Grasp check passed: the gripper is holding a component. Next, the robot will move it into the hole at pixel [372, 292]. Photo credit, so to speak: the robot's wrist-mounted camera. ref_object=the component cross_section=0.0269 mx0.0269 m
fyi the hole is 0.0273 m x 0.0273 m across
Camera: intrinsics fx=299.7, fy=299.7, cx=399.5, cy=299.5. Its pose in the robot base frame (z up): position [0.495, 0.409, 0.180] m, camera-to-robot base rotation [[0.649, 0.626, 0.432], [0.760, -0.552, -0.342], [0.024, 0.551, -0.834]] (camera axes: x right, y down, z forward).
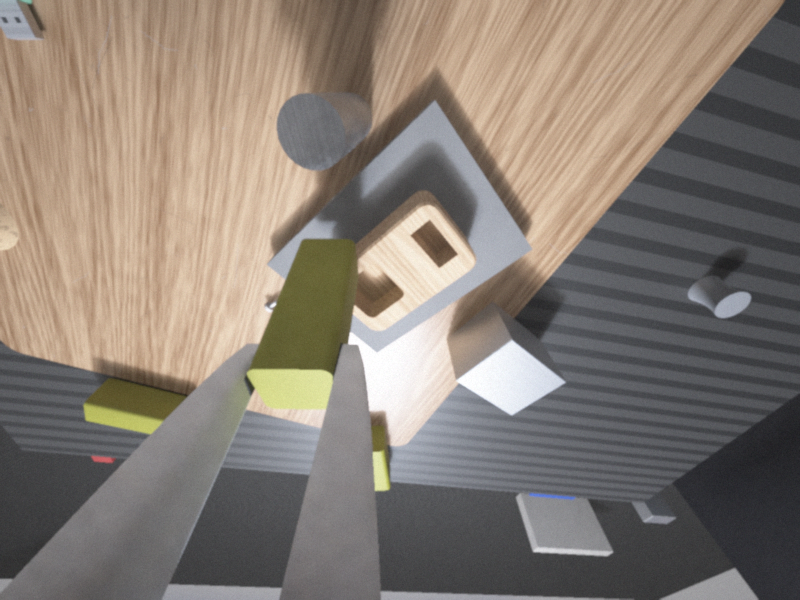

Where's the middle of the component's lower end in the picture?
(330, 261)

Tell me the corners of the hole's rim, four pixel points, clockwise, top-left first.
(338, 290), (373, 261), (406, 294), (371, 320)

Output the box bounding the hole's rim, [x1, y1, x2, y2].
[338, 261, 406, 320]

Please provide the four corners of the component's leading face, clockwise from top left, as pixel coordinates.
(299, 238), (355, 239), (359, 281), (309, 280)

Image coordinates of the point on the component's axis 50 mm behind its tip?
(310, 338)

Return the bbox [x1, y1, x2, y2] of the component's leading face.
[299, 238, 359, 281]

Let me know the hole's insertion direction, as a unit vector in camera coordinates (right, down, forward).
[-0.02, -0.55, 0.83]

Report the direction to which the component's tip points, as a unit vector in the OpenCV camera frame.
[0.00, -0.70, 0.71]

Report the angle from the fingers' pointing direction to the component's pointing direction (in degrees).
11.8°

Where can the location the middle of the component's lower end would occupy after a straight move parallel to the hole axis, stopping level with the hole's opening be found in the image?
(331, 258)

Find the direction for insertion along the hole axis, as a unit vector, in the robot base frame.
[0.00, 0.00, -1.00]

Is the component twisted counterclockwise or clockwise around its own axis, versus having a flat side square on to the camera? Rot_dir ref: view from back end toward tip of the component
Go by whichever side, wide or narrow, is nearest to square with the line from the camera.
counterclockwise

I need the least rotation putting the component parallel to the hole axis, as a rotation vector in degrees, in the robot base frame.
[-8, -8, 0]

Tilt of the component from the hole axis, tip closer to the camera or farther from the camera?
closer

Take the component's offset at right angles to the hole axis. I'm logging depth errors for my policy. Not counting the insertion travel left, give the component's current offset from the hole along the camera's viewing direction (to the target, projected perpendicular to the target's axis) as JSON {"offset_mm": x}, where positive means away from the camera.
{"offset_mm": -15.1}

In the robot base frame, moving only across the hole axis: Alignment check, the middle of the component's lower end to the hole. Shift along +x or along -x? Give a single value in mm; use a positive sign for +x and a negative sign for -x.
+29.3

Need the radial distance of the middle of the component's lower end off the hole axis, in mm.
29.4 mm

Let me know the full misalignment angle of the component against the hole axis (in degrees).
11.2°
